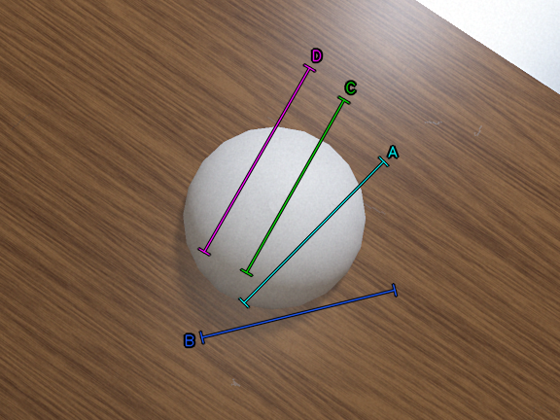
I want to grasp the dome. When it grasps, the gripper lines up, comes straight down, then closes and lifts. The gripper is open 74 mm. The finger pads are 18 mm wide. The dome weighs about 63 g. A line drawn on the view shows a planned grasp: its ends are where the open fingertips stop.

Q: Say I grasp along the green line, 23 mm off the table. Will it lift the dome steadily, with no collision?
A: No.
